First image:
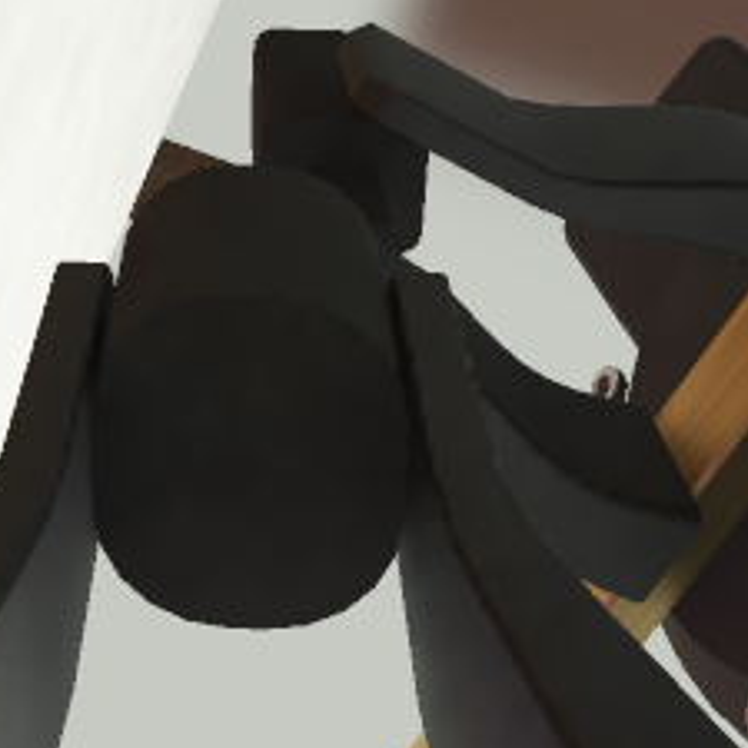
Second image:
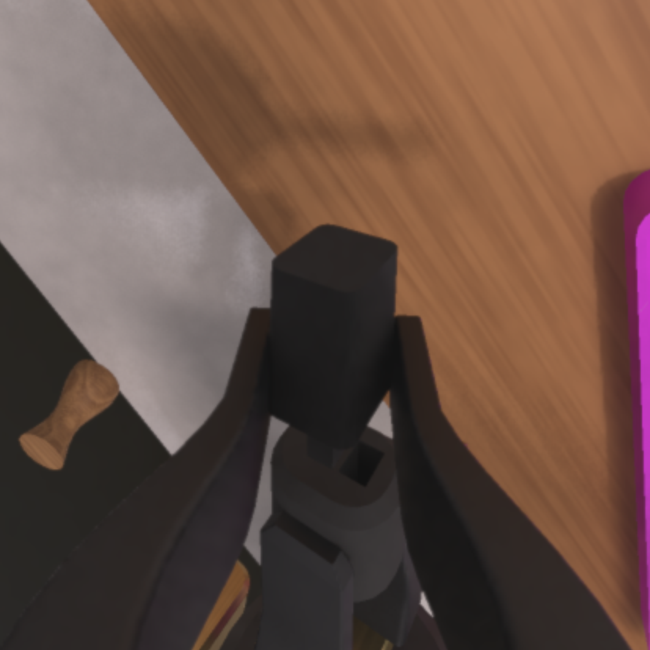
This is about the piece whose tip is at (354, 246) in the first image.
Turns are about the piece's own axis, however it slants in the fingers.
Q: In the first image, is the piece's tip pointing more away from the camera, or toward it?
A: Toward

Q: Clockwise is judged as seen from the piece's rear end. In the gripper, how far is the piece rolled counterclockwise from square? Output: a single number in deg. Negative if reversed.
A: -28

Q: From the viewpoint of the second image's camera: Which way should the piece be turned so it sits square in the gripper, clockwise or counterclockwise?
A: Counterclockwise

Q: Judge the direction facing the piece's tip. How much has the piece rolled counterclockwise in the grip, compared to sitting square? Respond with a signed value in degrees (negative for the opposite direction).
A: 28
